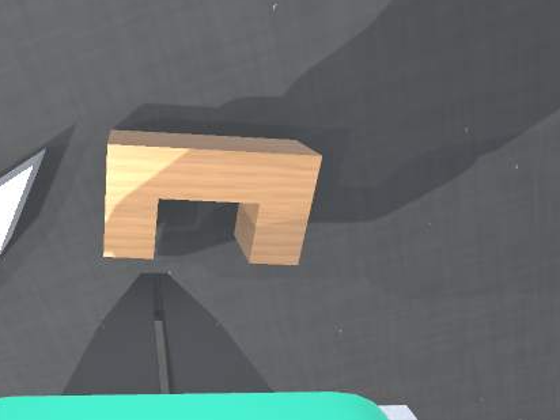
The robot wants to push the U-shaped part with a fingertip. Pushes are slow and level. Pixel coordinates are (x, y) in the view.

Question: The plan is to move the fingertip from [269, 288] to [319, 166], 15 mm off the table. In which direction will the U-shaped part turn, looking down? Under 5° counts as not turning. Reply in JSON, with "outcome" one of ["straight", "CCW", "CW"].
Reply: {"outcome": "CCW"}
